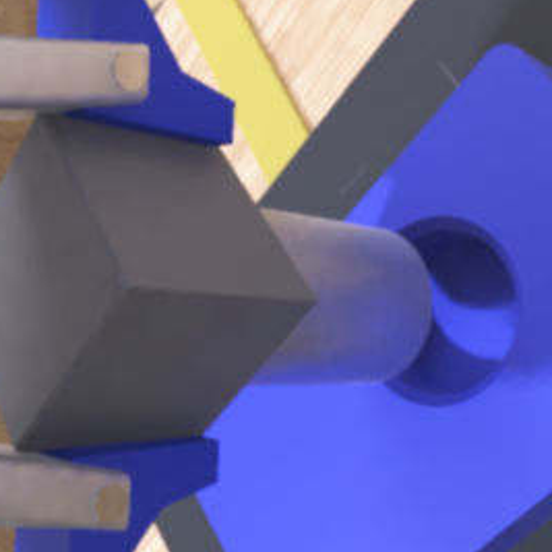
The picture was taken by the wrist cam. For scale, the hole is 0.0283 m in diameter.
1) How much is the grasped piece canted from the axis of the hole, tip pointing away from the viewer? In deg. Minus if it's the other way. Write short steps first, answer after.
If it were straight, the grasped piece would be seen about 36° from end-on
It's seen about 39° from end-on
Its back end leans 39 - 36 = 3° away from the viewer, so its tip points toward the viewer
Final answer: -3

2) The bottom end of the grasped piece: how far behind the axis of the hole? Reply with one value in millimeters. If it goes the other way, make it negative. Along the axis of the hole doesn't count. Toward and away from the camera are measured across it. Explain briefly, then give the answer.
Tip at (367, 305), hole at (433, 311)
Gap along the axis ≈ 10.2 mm
Pushed straight in, it lands at (402, 309)
Its miss has a component of 31.1 px away from the viewer
Scale that way ≈ 4.98 px/mm
Offset = 31.1 / 4.98 = 6.2 mm
Final answer: 6.2

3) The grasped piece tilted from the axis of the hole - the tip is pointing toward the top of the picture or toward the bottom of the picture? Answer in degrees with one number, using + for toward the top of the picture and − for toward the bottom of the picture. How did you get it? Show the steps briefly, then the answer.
Tip at (367, 305)
50 mm back along its center line: (113, 286)
If it were straight, that would be at (127, 278)
The difference has a component of 9.7 px toward the bottom of the picture
At about 8.06 px/mm, that's 9.7 / 8.06 = 1.2 mm
Its back end leans asin(1.2 / 50) = 1° that way, so its tip points toward the top of the picture
Final answer: 1

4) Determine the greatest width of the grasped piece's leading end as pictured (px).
155 px

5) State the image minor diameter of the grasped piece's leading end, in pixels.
120 px

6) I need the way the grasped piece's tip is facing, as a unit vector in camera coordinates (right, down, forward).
[0.71, 0.05, 0.70]

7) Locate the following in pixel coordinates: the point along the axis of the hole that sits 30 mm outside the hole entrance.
(321, 298)

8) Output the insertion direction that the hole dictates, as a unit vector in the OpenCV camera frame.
[0.67, 0.07, 0.74]

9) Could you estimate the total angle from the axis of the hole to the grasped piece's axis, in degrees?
3°
